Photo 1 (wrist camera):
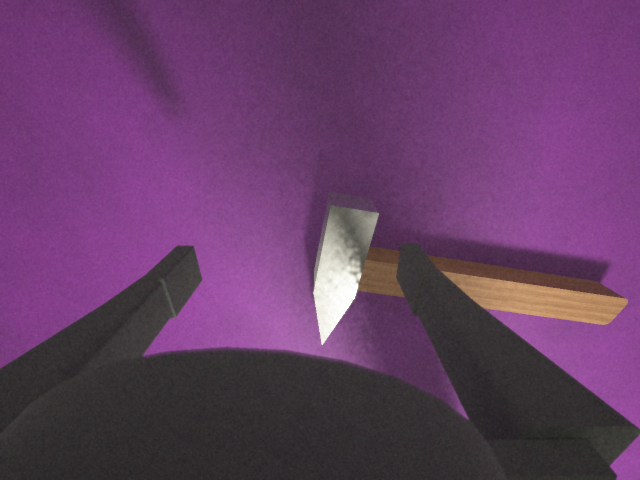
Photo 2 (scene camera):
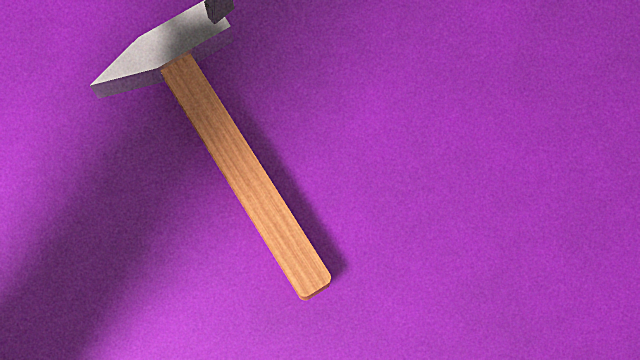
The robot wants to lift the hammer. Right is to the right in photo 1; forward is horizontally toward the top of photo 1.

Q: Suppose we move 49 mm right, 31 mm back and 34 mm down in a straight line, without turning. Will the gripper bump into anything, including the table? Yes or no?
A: No
